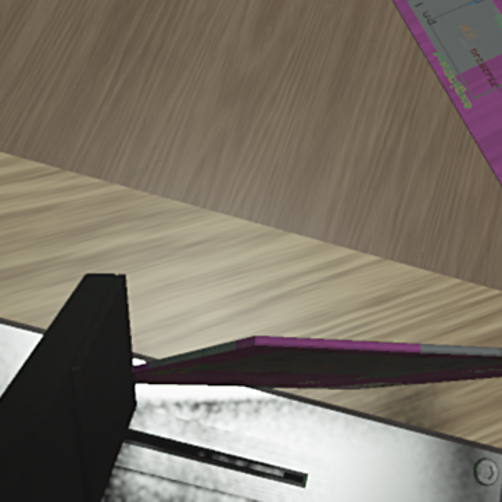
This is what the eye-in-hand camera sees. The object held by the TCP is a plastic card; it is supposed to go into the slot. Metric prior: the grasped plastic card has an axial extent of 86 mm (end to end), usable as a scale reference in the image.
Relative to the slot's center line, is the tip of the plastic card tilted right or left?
Left
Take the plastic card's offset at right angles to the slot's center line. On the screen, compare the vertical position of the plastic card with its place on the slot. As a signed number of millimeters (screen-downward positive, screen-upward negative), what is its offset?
-10.8 mm
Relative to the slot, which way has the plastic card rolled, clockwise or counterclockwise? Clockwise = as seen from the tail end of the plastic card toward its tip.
Counterclockwise
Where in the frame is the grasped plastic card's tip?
(226, 384)
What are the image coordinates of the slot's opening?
(172, 447)
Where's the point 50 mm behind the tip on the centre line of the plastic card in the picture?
(342, 369)
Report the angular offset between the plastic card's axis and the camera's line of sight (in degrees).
19.2°
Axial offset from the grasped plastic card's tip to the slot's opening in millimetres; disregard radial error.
Hard to tell from nearly end-on: probably 0 to 20 mm. A look from the side would settle it.
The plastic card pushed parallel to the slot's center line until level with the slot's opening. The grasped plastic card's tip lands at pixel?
(221, 388)
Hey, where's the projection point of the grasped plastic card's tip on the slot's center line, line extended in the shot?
(173, 448)
